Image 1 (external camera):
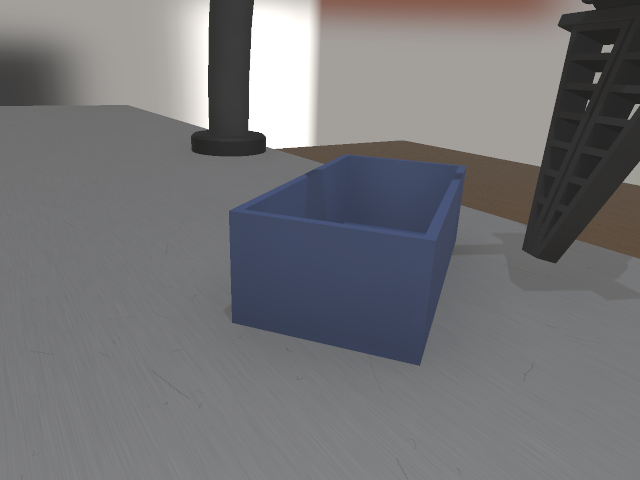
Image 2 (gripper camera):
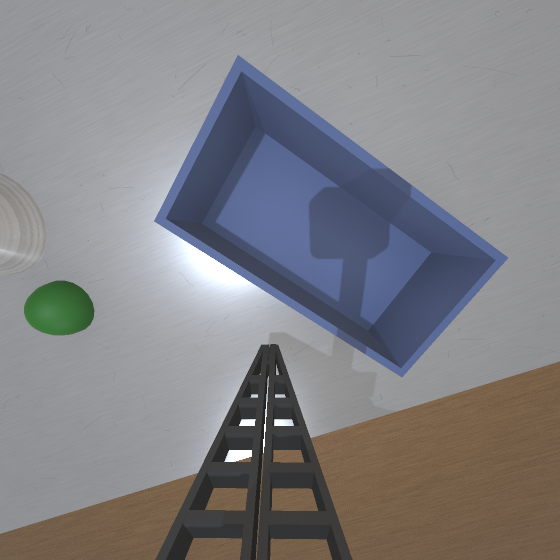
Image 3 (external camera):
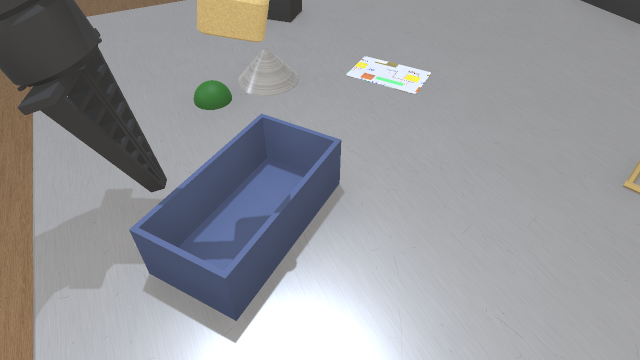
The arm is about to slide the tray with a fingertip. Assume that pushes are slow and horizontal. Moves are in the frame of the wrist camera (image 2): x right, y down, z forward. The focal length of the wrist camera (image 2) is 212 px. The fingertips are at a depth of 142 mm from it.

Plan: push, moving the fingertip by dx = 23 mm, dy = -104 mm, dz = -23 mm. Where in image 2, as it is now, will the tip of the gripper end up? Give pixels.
(308, 179)

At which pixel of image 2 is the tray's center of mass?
(321, 238)

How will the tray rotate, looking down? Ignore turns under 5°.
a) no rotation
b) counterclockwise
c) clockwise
c
